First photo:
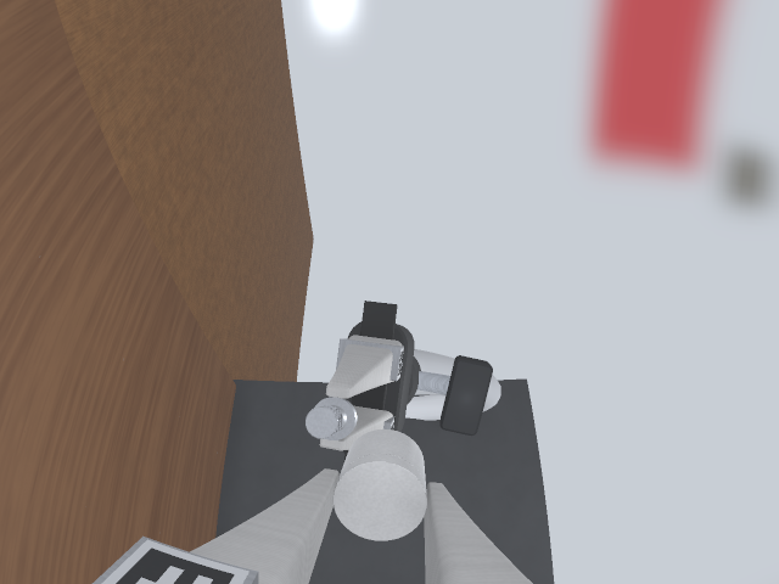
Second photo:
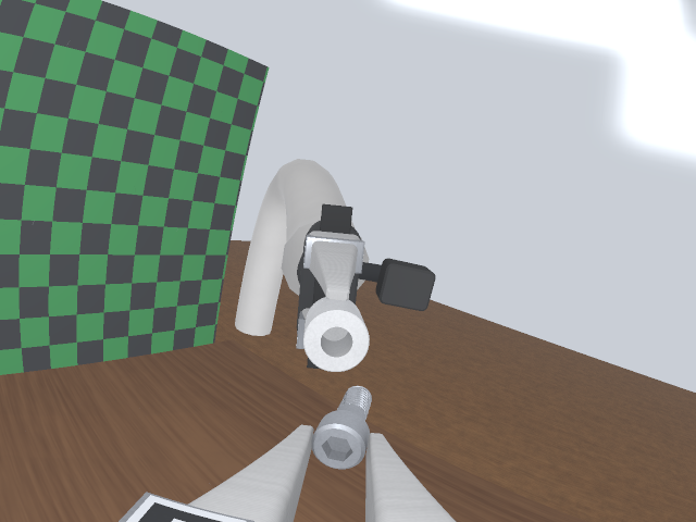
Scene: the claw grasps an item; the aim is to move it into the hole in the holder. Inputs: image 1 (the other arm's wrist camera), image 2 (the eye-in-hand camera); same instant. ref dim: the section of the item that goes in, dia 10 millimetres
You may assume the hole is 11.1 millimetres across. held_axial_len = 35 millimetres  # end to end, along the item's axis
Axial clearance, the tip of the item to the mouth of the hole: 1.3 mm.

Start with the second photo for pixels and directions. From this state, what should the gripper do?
Swing the item's rear end 15° to the right and 4° away from the viewer, pivoting on its tip. Move the item 4 mm to the left and 22 mm toward the viewer. Then slide it straight in.
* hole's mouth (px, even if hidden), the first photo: [385, 464]
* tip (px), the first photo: [321, 422]
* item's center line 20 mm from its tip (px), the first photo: [330, 419]
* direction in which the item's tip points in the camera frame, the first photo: [-0.04, -0.25, -0.97]
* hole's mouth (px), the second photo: [336, 342]
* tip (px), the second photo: [358, 397]
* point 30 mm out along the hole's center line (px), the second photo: [341, 377]
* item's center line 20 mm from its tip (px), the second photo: [347, 423]
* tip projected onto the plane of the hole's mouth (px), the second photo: [358, 395]
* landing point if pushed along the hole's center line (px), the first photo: [320, 424]
